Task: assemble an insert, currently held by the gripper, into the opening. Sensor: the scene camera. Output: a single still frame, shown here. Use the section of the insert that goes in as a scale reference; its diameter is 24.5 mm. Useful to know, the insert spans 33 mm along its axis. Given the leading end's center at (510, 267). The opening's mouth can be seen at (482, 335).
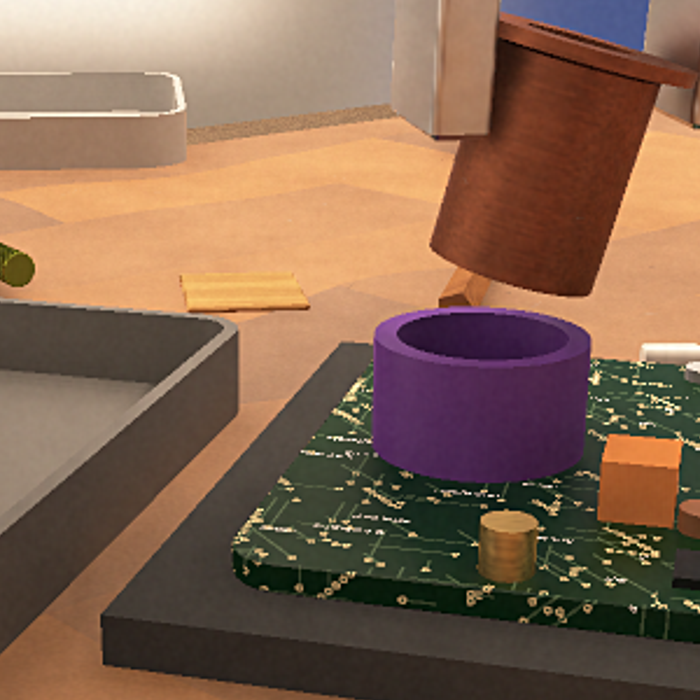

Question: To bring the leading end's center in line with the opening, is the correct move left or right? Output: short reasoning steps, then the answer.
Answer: Leading end at (510, 267), opening at (482, 335)
Gap along the axis ≈ 9.2 mm
Pushed straight in, it lands at (507, 329)
Its miss has a component of 24.4 px right
Scale that way ≈ 6.88 px/mm
Offset = 24.4 / 6.88 = 3.5 mm
Answer: Left
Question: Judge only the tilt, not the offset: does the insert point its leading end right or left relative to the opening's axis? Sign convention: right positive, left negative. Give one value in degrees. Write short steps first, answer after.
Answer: Leading end at (510, 267)
30 mm back along its center line: (575, 61)
If it were straight, that would be at (522, 53)
The difference has a component of 54.1 px right
At about 7.31 px/mm, that's 54.1 / 7.31 = 7.4 mm
Its top leans asin(7.4 / 30) = 14° that way, so its leading end points left
Answer: -14
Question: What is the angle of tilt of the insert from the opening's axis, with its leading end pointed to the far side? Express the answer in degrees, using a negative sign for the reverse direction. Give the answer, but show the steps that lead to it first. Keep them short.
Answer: If it were straight, the insert would be seen about 77° from end-on
It's seen about 79° from end-on
Its top leans 79 - 77 = 2° to the far side, so its leading end points to the near side
Answer: -2
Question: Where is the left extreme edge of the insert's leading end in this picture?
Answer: (429, 244)
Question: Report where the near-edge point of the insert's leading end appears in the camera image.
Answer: (510, 285)
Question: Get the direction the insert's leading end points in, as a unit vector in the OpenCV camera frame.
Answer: [-0.26, 0.90, 0.35]
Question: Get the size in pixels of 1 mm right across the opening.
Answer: 6.9
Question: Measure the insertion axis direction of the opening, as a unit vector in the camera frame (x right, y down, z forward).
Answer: [-0.01, 0.93, 0.37]
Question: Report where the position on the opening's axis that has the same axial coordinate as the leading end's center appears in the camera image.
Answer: (485, 273)
